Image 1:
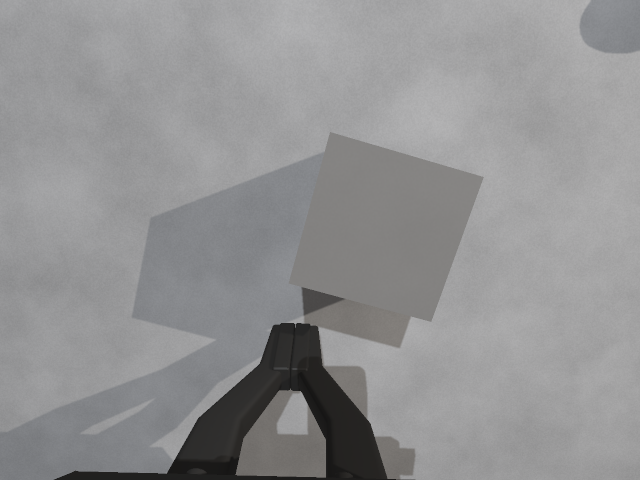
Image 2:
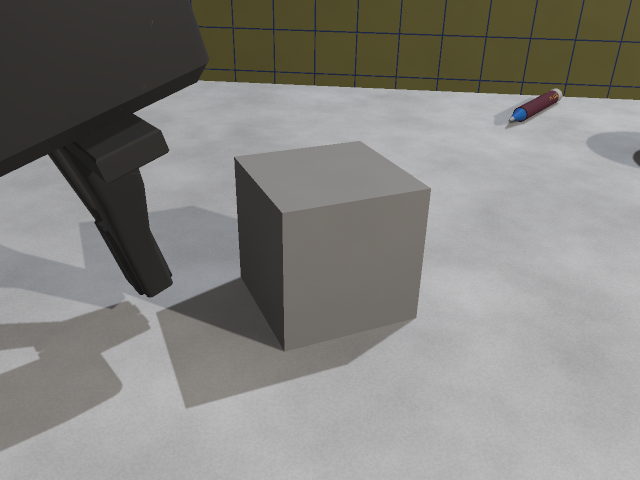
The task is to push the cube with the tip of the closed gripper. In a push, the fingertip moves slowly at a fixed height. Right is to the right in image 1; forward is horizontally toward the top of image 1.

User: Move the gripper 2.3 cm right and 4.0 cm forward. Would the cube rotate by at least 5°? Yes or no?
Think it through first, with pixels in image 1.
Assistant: The push goes from [295, 333] to [347, 248].
In image 1, it goes mostly up.
The center of mass is at [370, 222]. Projected to the push's height, it's at [366, 219].
The push's line passes through the center of mass.
Pushing up, through the center of mass, slides it with almost no turn.
Answer: No
